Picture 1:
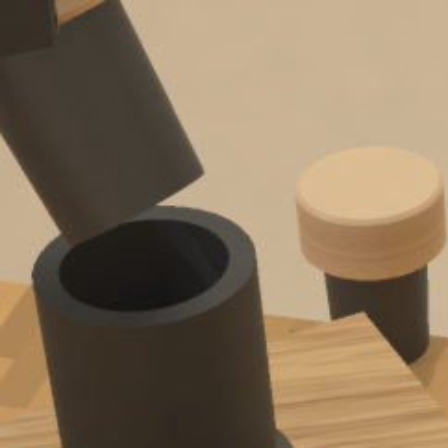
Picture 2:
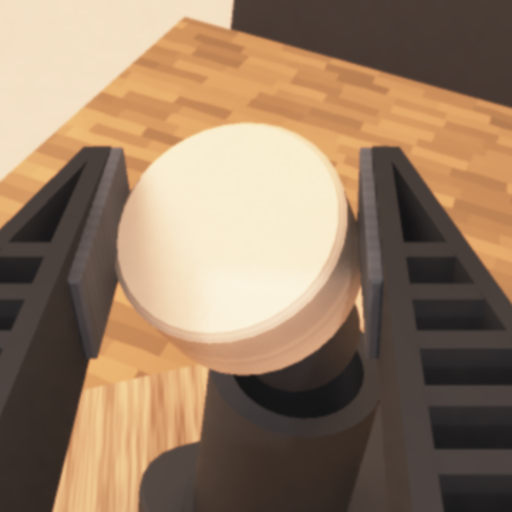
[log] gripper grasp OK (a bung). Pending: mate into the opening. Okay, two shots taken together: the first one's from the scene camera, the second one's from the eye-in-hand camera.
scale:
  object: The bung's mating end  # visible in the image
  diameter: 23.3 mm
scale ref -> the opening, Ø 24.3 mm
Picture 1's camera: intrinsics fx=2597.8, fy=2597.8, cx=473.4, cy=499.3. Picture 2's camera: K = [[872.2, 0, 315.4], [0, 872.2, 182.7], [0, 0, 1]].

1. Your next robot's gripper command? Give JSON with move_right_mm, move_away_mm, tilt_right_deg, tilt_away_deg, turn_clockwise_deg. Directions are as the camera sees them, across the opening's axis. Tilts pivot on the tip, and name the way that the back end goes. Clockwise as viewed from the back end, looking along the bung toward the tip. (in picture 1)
{"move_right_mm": -0.1, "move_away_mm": -0.9, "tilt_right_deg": 21, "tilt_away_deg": -26, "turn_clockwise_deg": 0}
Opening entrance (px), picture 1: [144, 264]
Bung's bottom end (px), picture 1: [136, 208]
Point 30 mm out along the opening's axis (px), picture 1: [116, 76]
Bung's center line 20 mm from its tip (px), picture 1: [66, 80]
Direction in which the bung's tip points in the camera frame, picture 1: [0.46, 0.86, 0.23]
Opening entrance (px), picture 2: [297, 364]
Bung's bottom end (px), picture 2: [299, 330]
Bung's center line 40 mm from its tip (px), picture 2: [231, 231]
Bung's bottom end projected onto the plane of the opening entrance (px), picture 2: [292, 364]
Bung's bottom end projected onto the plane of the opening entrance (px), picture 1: [144, 260]
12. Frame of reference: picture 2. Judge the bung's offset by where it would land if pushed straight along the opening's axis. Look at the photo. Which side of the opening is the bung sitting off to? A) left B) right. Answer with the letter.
A
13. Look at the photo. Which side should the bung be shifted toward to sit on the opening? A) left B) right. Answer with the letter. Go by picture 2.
B
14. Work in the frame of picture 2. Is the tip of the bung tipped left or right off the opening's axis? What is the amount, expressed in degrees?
Right, 17°
